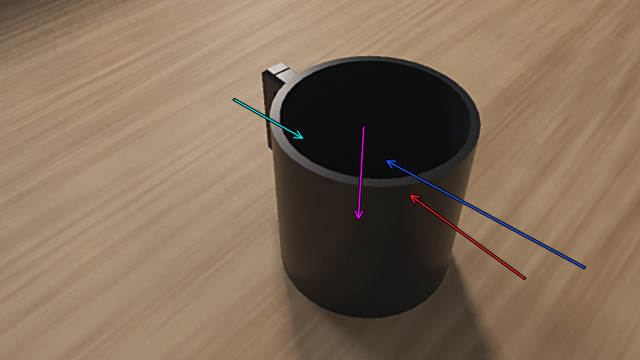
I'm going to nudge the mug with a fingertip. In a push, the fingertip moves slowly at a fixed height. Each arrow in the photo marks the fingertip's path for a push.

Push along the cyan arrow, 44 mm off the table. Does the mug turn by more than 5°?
No
